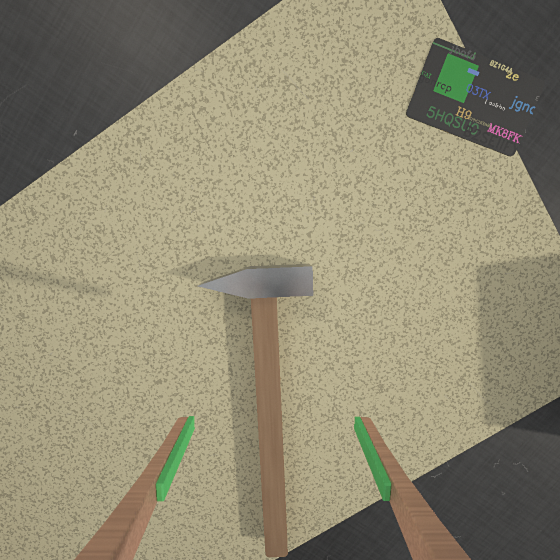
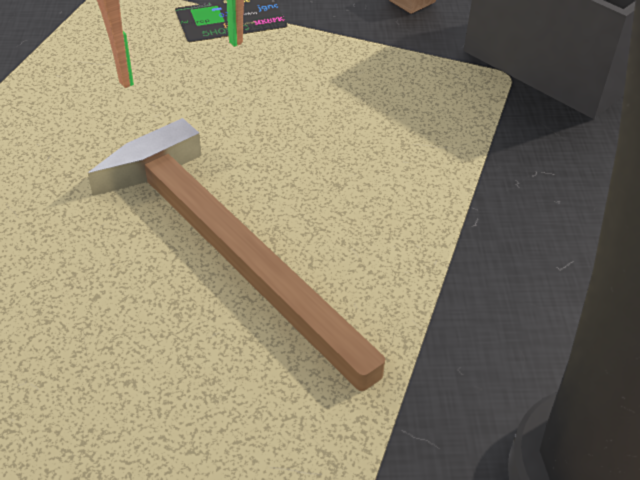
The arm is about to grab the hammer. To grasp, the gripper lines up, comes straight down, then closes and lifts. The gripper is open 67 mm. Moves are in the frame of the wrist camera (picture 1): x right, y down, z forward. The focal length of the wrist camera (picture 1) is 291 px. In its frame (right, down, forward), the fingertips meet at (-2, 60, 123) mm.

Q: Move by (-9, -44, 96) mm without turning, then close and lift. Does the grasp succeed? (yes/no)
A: yes

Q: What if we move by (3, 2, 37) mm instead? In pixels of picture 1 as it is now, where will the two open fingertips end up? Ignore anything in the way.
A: (220, 393) and (342, 393)

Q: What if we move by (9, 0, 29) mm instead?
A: (228, 395) and (357, 395)

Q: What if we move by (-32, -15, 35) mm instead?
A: (154, 362) and (279, 363)

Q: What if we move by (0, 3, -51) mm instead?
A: (134, 534) and (405, 533)

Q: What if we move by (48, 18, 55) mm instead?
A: (300, 407) and (409, 407)

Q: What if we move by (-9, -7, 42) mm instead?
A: (201, 373) and (320, 374)

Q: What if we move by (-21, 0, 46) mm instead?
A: (181, 383) and (297, 383)

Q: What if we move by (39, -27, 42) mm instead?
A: (285, 338) and (404, 339)
